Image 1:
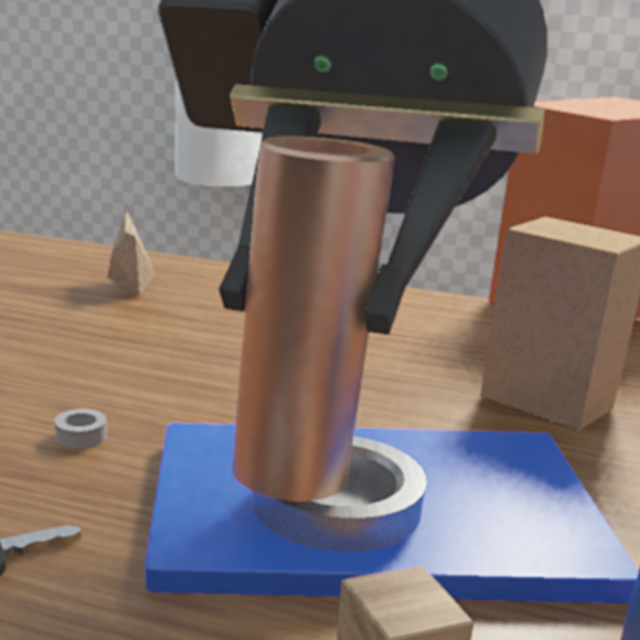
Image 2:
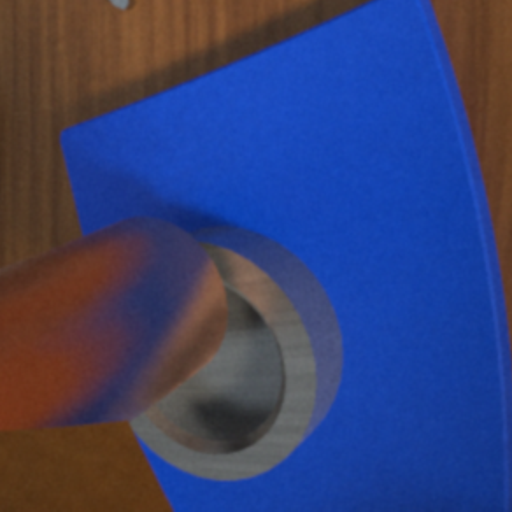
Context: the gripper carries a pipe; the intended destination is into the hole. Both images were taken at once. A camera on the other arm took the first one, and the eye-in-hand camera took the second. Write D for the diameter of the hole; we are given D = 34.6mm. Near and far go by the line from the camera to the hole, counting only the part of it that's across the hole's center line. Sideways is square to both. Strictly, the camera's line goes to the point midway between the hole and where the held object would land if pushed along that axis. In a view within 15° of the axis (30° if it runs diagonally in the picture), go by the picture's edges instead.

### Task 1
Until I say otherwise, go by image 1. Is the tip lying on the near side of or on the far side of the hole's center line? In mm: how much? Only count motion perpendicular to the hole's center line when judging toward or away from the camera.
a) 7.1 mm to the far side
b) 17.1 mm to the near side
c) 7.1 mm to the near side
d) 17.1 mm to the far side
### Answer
c

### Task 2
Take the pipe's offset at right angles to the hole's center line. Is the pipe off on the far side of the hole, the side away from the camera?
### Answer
No

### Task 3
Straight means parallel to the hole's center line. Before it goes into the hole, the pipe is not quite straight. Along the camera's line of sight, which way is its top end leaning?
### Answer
Away from the camera

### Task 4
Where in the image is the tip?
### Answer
[289, 473]

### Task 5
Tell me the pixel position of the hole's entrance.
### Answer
[339, 472]

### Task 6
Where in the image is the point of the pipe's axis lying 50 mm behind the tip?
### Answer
[309, 305]

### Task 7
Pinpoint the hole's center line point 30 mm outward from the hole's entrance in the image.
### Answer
[347, 378]

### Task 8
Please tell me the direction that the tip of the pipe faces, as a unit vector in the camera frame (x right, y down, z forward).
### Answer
[-0.09, 0.90, 0.43]

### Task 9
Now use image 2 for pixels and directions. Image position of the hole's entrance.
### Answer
[197, 367]

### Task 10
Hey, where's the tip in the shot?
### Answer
[151, 300]

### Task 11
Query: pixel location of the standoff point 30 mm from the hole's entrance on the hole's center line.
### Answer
[85, 432]

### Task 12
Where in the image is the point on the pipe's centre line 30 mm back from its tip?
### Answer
[40, 360]

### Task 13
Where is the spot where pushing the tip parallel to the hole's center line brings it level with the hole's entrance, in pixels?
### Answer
[159, 296]

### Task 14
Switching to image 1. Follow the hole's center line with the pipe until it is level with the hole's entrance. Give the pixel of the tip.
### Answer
[289, 480]
